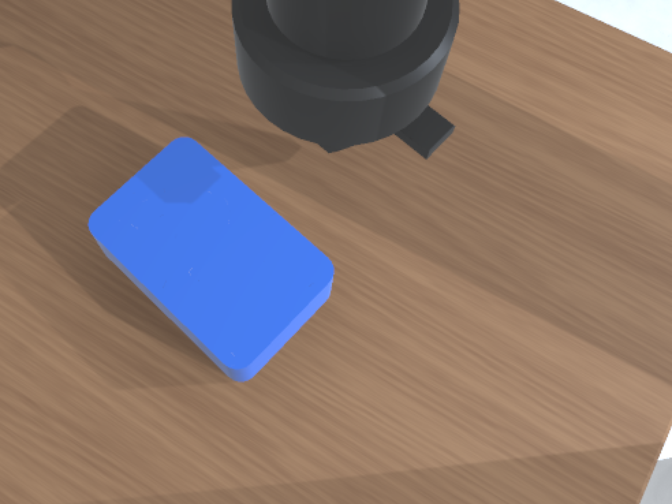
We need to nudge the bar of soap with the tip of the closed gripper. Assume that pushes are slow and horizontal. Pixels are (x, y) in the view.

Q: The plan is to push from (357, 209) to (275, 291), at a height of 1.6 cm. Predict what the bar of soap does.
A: It slides, and turns clockwise by about 20° (seen from above).
